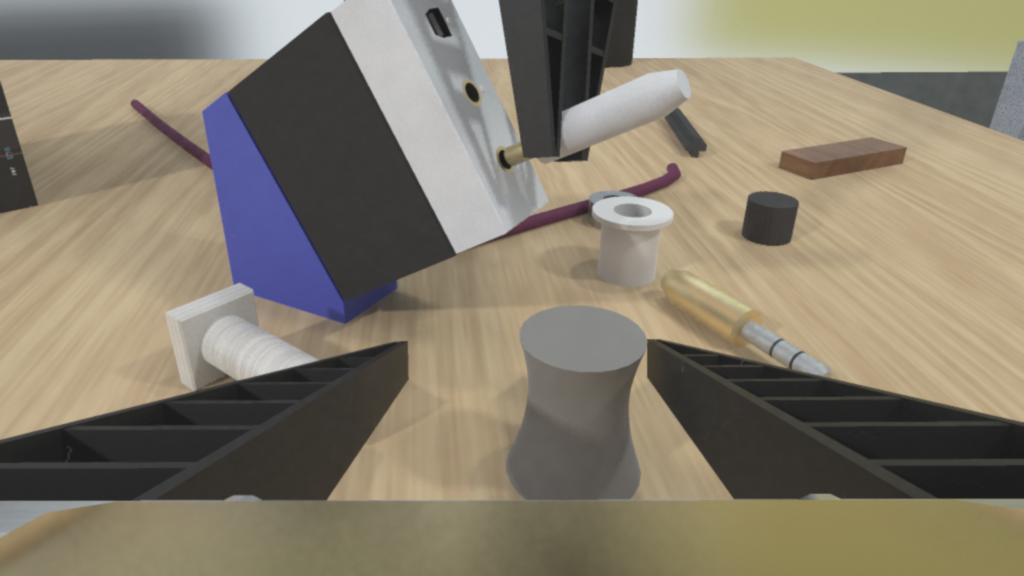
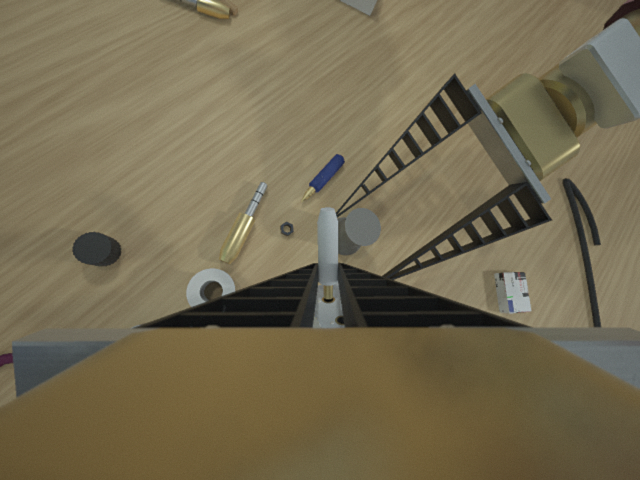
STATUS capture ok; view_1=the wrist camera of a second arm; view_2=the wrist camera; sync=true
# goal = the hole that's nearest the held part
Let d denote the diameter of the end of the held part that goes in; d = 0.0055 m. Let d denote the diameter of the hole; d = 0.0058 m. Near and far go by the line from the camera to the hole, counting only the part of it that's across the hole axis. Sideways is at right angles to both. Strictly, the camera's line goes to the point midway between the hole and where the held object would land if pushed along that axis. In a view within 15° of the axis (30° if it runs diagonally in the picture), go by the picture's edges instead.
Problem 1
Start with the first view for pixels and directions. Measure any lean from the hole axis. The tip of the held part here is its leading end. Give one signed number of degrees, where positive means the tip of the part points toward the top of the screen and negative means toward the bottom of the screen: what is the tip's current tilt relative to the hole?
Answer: 3
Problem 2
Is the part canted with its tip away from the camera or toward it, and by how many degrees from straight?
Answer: Tip away from the camera, 2°
